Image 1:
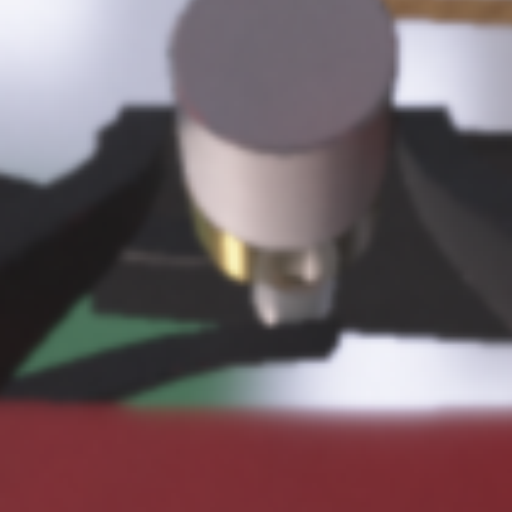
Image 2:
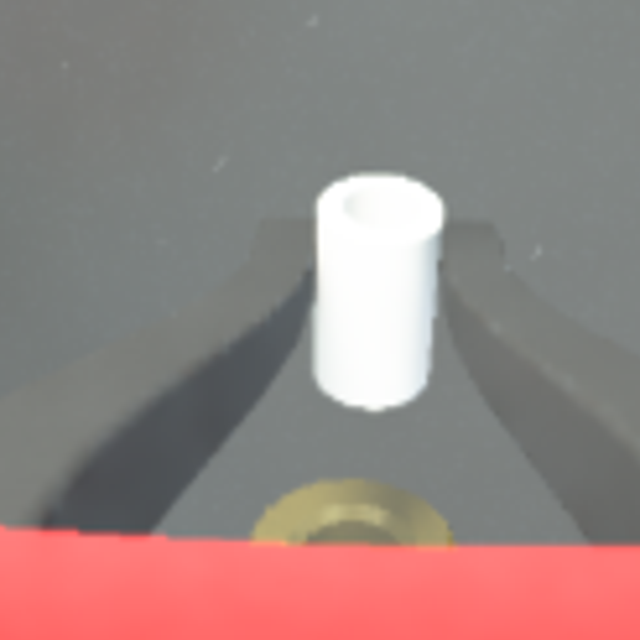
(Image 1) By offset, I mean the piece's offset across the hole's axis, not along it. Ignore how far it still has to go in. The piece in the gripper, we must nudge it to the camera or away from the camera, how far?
To the camera, 1.7 mm.
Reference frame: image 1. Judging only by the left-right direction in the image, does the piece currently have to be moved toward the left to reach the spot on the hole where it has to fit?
Yes
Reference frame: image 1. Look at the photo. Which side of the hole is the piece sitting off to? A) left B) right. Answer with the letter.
B
